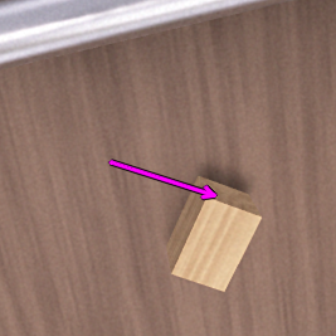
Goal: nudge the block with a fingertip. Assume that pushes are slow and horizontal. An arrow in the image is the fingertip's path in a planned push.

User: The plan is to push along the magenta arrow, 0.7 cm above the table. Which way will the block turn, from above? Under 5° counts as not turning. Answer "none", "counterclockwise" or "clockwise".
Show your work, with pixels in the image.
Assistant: The push goes from (111, 162) to (214, 195).
In the image, it goes mostly right.
The center of mass is at (211, 232). Projected to the push's height, it's at (208, 227).
The push's line passes above the center of mass.
Pushing right, above the center of mass, turns it clockwise.
Answer: clockwise
